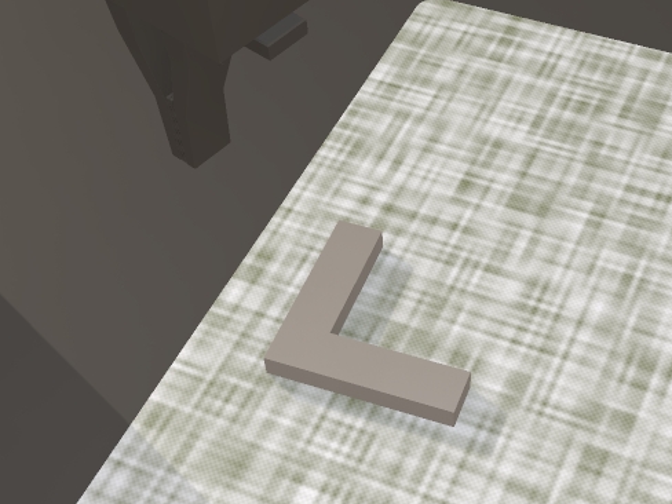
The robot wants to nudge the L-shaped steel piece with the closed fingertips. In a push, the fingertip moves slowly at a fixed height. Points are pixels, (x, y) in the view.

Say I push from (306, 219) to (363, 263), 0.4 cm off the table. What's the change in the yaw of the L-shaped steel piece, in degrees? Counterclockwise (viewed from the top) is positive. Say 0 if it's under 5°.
-21
